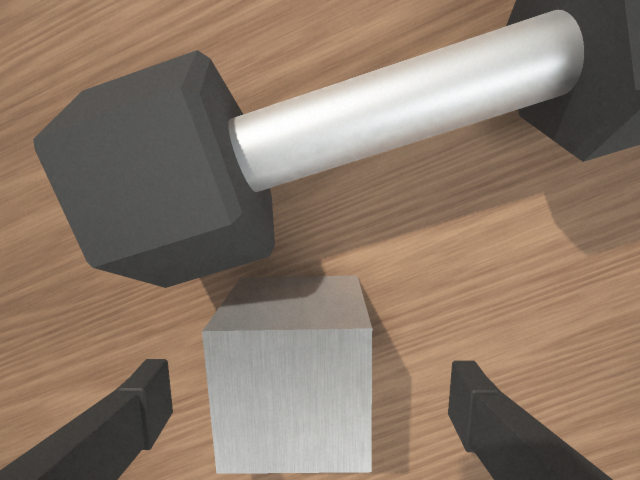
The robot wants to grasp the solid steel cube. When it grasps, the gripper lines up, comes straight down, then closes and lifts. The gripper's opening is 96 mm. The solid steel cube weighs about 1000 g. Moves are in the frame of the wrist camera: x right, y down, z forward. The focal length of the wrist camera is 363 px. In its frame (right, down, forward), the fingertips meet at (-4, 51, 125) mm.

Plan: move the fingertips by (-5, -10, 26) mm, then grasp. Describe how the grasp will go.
It's held firmly, and lifts cleanly.

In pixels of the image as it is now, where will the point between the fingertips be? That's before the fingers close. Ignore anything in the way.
(300, 337)
